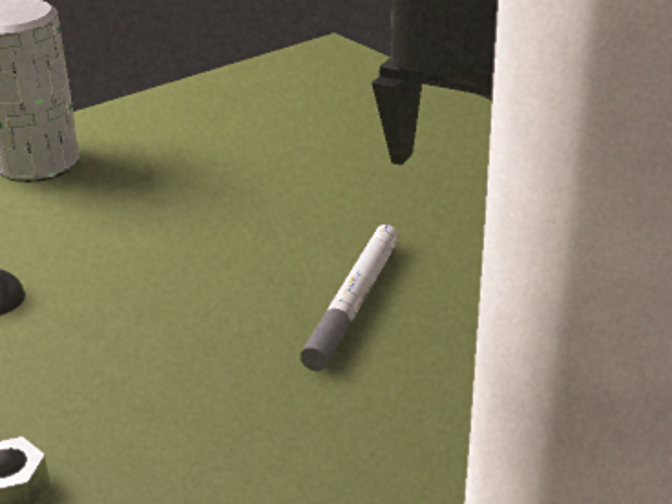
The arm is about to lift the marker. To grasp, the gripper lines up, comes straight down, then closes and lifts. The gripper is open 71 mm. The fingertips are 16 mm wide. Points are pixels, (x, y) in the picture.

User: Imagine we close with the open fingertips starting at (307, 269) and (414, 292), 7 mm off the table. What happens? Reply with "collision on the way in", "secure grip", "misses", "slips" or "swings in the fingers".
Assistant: secure grip
